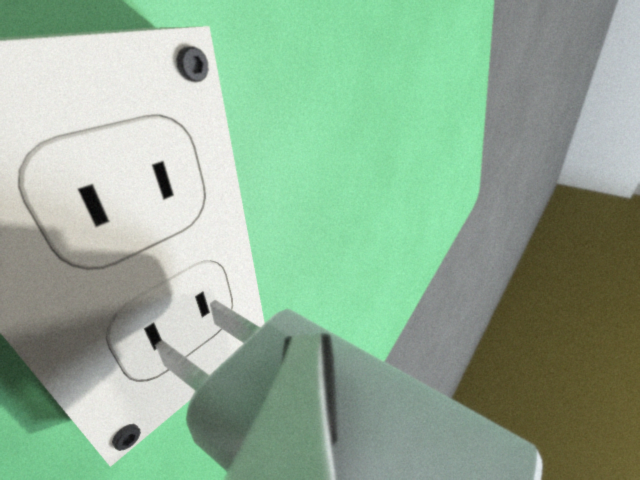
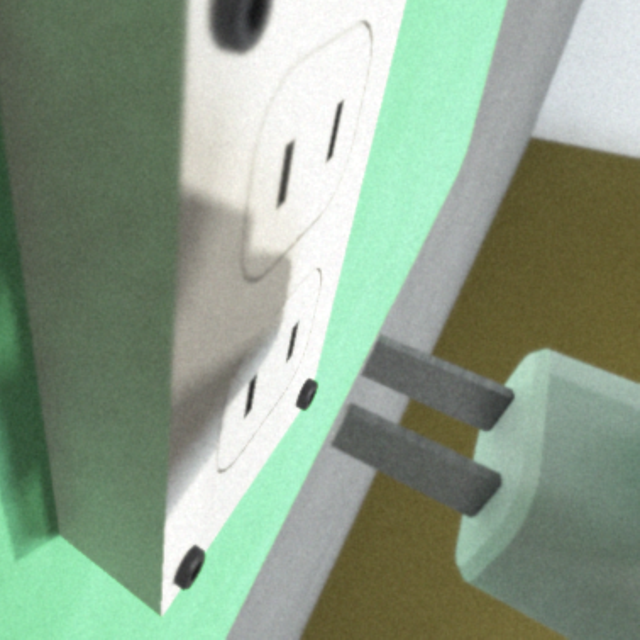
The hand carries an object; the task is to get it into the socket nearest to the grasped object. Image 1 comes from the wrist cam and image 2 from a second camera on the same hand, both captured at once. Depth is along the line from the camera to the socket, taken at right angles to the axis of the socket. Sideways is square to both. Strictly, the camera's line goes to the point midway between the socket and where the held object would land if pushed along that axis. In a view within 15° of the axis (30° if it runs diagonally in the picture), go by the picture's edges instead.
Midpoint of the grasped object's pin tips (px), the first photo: (189, 330)
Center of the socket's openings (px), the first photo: (179, 319)
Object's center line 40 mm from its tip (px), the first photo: (364, 453)
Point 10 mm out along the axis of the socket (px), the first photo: (205, 340)
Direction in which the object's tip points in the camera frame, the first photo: [-0.83, -0.37, 0.42]
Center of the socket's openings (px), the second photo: (272, 368)
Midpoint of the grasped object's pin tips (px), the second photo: (353, 386)
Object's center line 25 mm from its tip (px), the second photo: (603, 502)
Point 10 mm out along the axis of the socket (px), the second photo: (345, 402)
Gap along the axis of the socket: 10.8 mm
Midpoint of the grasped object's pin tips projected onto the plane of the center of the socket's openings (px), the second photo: (268, 347)
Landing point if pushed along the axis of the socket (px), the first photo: (161, 307)
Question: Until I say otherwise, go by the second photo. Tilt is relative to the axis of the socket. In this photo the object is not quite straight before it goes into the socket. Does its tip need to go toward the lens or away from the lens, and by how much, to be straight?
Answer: Away from the lens, 8°
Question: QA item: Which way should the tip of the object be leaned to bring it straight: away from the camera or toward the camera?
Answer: The tip should be leaned 8° away from the camera.
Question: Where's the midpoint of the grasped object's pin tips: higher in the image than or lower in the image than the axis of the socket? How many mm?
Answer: Higher, 2.3 mm
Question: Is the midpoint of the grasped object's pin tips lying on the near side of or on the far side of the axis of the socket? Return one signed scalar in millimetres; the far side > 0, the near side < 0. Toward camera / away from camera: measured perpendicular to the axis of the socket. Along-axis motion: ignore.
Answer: -6.2
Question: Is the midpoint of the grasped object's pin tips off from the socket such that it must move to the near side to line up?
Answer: No
